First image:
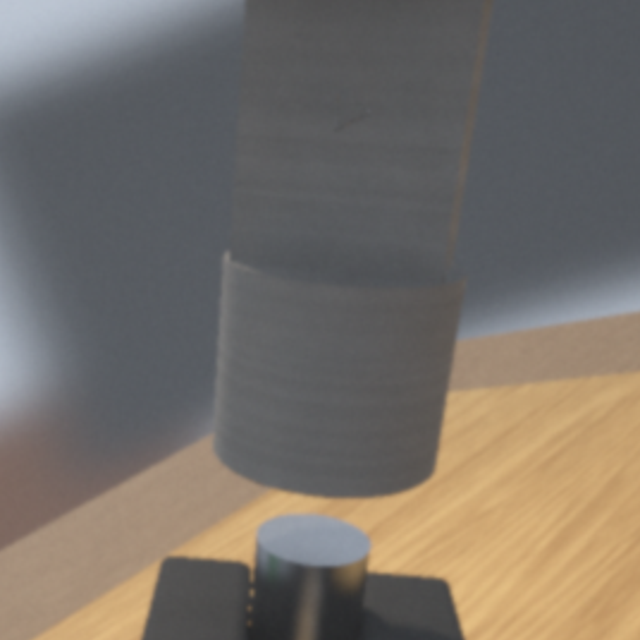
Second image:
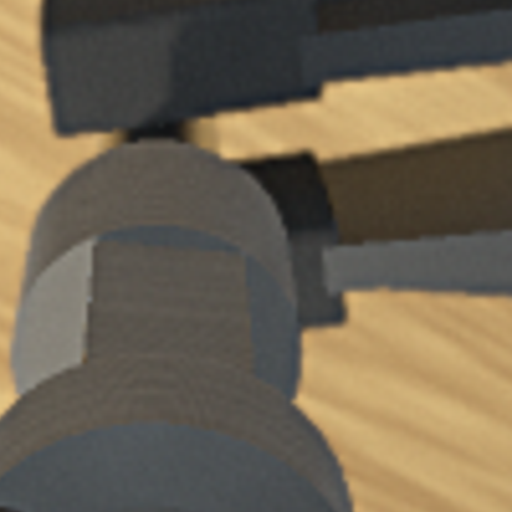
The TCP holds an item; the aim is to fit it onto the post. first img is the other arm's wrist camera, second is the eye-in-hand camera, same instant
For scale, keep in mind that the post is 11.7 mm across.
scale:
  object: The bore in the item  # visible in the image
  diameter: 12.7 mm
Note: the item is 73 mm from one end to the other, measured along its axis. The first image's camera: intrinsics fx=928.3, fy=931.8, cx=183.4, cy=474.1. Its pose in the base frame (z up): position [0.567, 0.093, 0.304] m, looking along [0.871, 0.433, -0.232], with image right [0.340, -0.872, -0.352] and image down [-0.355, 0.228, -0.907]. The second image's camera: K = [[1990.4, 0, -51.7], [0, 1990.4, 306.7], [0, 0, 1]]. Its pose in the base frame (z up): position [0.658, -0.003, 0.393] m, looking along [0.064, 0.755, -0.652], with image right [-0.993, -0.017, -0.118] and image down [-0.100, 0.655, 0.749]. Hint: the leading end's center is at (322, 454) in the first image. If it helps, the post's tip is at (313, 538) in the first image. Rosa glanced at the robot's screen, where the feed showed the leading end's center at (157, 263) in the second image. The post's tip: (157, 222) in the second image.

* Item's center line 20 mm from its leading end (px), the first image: (345, 248)
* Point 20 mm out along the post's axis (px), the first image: (334, 348)
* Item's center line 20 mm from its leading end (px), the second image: (155, 367)
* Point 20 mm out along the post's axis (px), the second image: (156, 316)
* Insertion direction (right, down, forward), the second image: [0.10, -0.41, 0.91]
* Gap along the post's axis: 9.3 mm
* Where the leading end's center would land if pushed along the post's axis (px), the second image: (157, 222)
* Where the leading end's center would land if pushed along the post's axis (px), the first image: (313, 538)
